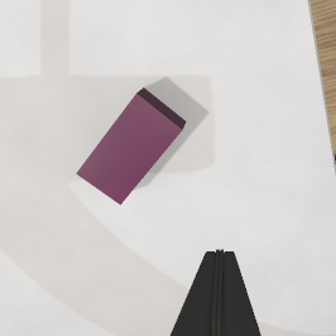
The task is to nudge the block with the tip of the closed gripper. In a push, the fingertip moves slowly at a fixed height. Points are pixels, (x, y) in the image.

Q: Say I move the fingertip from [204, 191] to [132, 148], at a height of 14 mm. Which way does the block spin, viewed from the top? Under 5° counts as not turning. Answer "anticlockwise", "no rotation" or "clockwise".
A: no rotation
